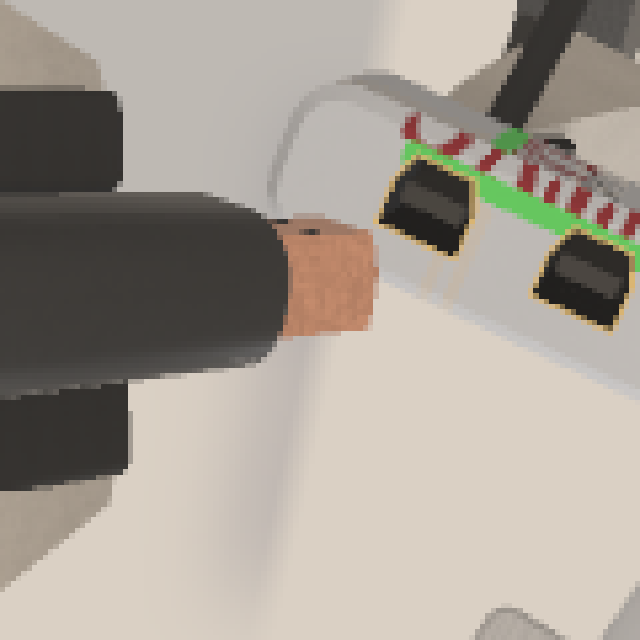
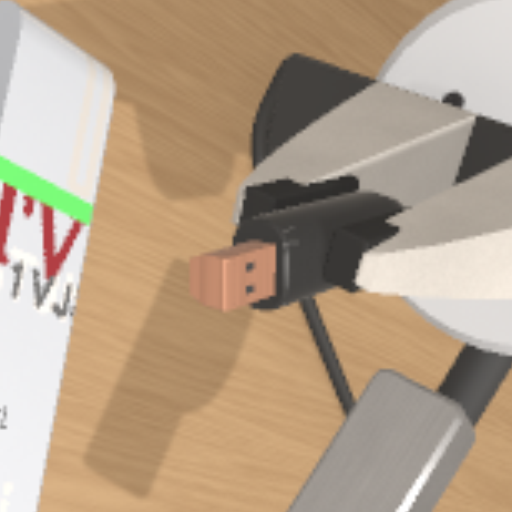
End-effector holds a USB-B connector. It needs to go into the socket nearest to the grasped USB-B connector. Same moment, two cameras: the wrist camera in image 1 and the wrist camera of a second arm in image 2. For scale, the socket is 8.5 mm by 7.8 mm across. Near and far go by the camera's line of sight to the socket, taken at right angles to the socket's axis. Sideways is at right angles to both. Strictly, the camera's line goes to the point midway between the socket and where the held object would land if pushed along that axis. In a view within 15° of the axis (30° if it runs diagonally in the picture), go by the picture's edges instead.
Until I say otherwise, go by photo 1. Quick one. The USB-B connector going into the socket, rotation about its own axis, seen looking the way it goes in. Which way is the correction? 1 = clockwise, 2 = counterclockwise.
1
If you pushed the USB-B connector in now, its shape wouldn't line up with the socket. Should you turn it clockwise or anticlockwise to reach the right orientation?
Turn it clockwise.
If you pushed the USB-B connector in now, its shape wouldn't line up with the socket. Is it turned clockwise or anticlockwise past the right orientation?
It's turned anticlockwise past it.
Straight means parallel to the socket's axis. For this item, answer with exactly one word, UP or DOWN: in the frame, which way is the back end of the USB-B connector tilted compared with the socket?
UP
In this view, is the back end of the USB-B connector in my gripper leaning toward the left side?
Yes
